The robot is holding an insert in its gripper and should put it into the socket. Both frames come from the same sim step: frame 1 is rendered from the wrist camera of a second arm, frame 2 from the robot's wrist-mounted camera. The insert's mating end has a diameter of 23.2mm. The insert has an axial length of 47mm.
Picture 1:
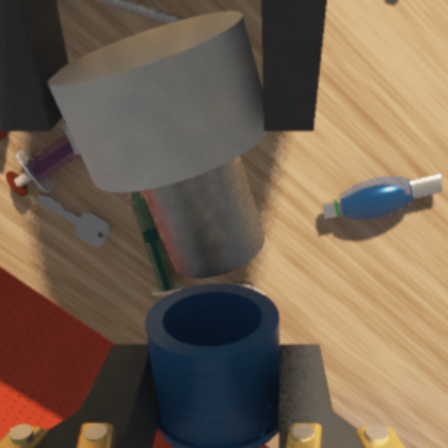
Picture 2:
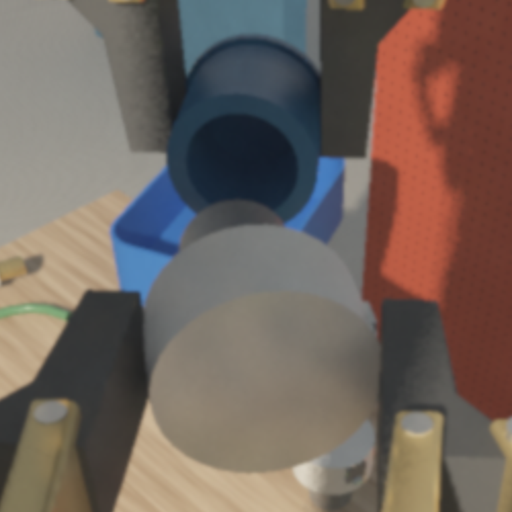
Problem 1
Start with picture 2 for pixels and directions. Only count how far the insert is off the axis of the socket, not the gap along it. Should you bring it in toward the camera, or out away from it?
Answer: In toward the camera
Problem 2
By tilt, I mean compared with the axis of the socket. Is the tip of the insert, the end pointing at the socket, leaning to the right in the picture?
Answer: No
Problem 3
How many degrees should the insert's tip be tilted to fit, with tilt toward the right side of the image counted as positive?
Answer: 14.4°
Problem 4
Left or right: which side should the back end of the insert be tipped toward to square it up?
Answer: Left
